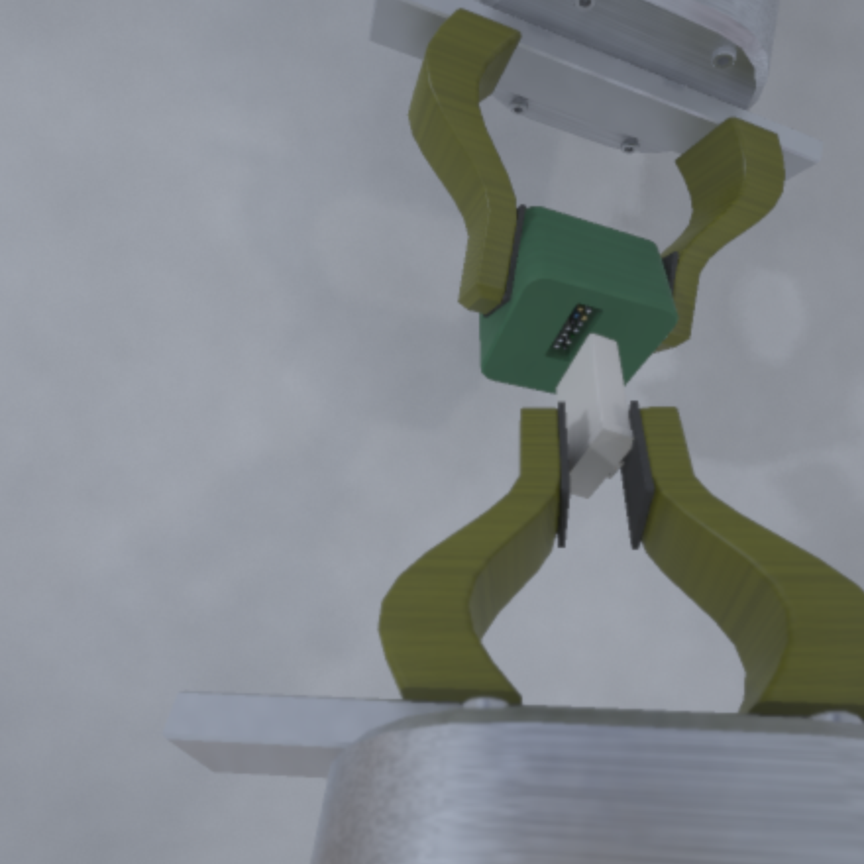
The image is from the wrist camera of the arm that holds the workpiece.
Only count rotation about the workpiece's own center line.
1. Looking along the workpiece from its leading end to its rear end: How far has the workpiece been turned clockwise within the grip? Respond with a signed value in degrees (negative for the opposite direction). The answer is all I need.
-23
